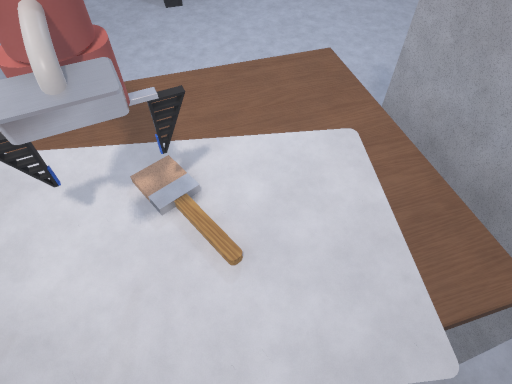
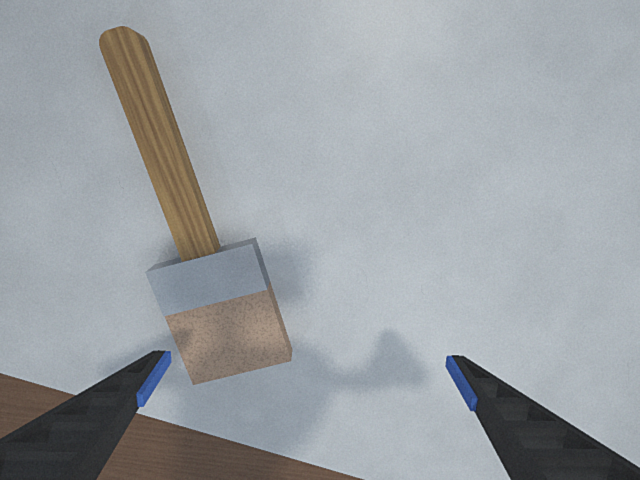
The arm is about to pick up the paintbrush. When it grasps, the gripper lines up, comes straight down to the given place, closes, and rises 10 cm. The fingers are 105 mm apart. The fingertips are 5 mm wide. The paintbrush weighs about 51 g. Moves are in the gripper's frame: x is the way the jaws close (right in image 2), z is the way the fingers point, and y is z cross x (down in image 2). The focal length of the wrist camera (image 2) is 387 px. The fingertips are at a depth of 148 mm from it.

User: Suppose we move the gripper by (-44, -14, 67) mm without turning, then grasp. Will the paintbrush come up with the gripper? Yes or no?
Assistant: Yes
